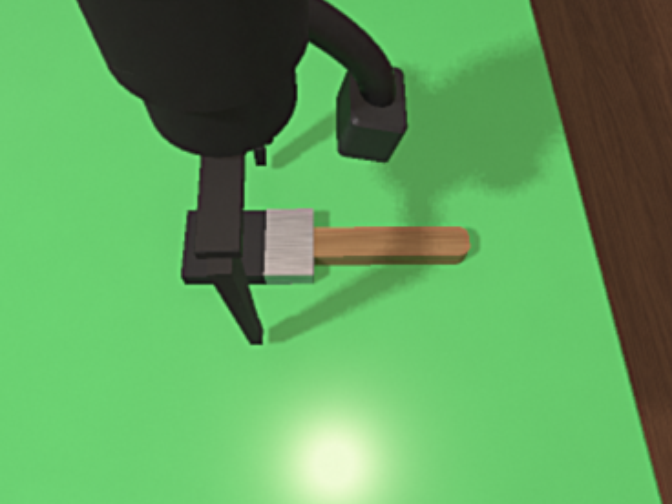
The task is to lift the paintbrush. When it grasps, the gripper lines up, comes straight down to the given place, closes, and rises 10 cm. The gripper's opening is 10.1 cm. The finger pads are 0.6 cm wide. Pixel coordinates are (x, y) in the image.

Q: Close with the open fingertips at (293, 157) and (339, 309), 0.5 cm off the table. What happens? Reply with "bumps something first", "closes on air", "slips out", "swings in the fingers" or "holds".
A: holds
